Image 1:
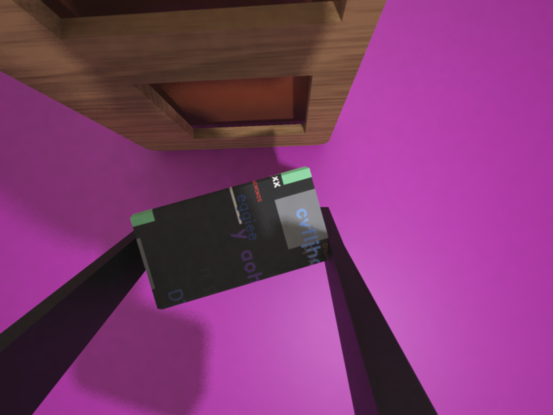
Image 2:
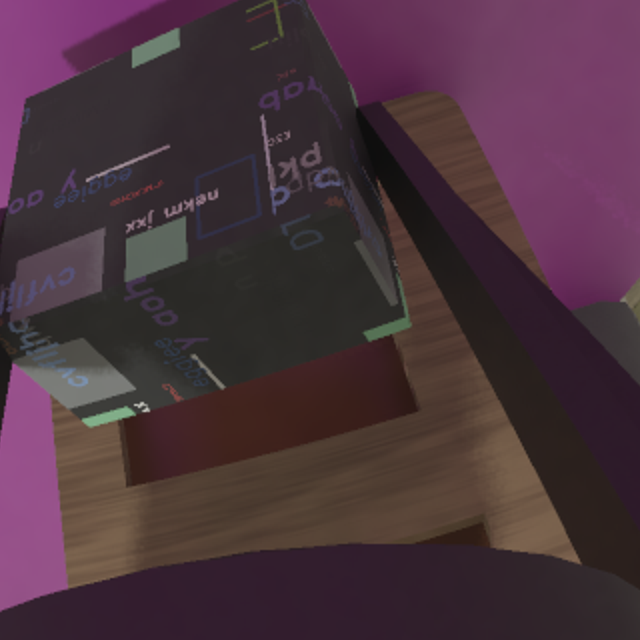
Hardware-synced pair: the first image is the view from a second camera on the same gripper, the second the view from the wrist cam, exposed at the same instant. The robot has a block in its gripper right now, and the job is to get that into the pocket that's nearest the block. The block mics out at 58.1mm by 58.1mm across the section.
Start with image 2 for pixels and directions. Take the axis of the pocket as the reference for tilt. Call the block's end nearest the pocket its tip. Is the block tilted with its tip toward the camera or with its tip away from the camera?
It's tilted 8.1° with its tip toward the camera.
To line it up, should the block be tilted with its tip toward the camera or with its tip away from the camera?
Tilt it 8.1° with its tip away from the camera.
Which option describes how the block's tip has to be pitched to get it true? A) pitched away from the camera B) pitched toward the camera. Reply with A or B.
A
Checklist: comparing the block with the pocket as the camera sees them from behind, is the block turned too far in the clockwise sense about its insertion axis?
Yes
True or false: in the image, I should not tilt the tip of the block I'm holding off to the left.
False
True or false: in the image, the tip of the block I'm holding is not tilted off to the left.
True
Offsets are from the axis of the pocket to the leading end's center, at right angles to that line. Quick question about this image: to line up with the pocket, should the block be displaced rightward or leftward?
It should be displaced leftward.
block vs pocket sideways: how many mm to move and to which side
2.7 mm, left
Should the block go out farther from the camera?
Yes
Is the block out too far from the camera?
No
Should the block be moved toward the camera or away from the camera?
away from the camera
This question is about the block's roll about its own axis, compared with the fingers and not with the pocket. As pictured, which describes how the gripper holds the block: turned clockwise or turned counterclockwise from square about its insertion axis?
It's held turned clockwise from square.
